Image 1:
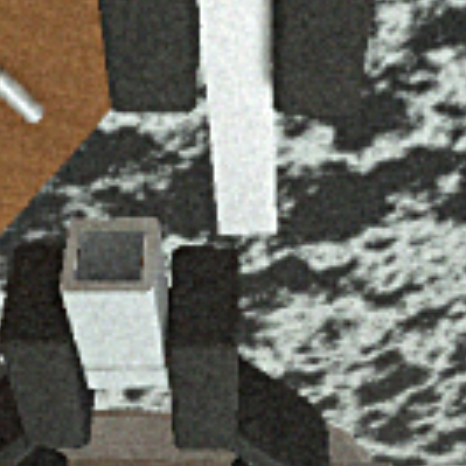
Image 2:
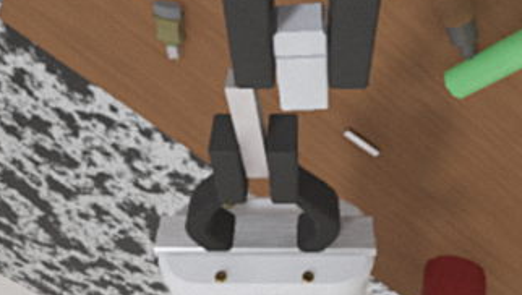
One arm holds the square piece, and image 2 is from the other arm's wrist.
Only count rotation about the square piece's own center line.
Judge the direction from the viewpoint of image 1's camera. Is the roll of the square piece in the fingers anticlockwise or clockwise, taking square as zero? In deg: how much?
3 degrees anticlockwise
